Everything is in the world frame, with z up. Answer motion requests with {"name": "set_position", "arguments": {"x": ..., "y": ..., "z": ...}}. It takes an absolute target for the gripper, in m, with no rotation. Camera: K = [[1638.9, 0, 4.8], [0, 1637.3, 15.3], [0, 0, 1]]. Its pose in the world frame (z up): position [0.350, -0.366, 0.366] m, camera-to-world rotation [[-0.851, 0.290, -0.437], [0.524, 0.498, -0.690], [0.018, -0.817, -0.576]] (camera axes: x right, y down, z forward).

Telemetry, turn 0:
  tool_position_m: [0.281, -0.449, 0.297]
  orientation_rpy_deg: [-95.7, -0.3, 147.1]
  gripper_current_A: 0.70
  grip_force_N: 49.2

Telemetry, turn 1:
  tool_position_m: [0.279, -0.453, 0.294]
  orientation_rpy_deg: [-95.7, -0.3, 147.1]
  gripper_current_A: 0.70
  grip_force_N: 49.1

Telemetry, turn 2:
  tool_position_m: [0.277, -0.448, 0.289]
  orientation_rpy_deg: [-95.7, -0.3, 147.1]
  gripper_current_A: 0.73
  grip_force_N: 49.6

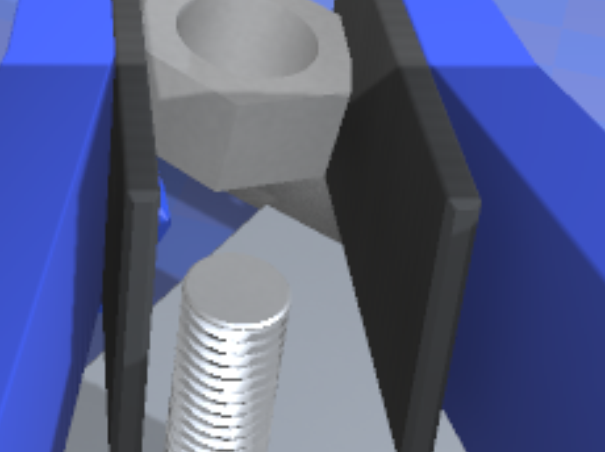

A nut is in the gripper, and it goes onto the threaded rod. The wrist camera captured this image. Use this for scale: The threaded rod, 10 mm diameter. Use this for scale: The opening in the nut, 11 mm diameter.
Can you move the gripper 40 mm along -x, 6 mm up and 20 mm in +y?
{"name": "set_position", "arguments": {"x": 0.237, "y": -0.428, "z": 0.295}}
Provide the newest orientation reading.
[-95.7, -0.3, 147.1]
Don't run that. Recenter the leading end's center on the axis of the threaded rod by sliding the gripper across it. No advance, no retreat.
{"name": "set_position", "arguments": {"x": 0.271, "y": -0.450, "z": 0.289}}
